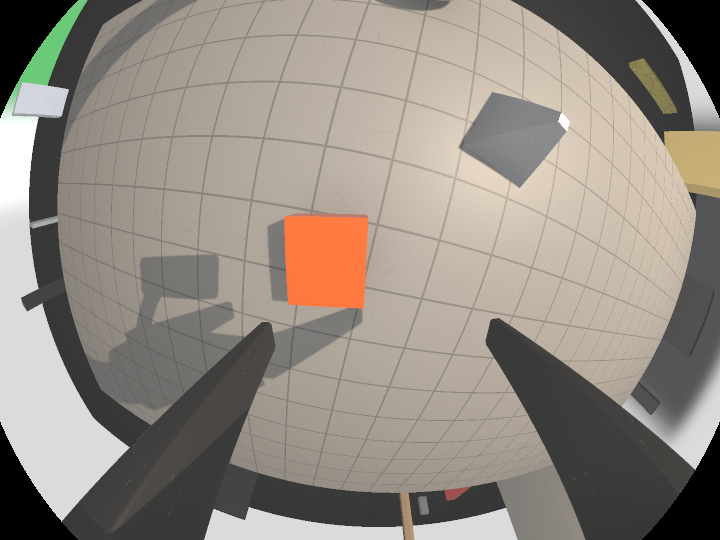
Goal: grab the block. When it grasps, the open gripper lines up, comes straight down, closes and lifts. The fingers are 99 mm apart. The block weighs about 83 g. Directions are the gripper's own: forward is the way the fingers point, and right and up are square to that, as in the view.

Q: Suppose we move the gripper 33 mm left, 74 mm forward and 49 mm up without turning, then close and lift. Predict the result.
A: It's held firmly, and lifts cleanly.

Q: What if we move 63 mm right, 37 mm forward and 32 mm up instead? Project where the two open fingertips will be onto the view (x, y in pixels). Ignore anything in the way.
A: [404, 245] and [546, 249]

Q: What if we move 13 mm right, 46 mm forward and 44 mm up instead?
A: [313, 223] and [481, 226]

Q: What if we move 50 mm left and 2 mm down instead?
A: [189, 329] and [382, 341]

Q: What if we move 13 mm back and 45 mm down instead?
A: [283, 420] and [475, 413]

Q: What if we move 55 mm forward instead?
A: [300, 290] and [450, 289]

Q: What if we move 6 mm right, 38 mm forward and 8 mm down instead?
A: [305, 312] and [466, 310]

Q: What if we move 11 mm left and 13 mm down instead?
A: [257, 356] and [462, 355]

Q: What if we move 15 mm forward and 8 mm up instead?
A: [280, 304] and [478, 302]
